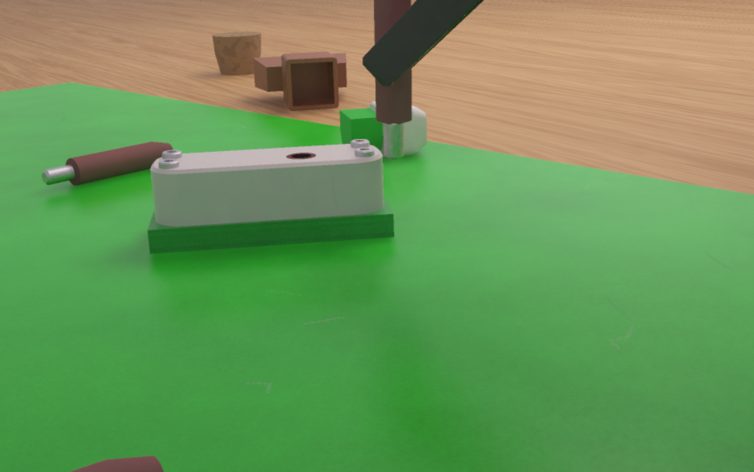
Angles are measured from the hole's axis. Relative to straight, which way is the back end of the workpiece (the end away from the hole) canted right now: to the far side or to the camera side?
Camera side
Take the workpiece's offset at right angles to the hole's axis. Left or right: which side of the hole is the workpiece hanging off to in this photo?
right
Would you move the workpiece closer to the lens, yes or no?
No
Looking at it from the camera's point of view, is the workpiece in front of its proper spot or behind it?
front
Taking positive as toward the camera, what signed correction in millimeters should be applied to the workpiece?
-8.2 mm
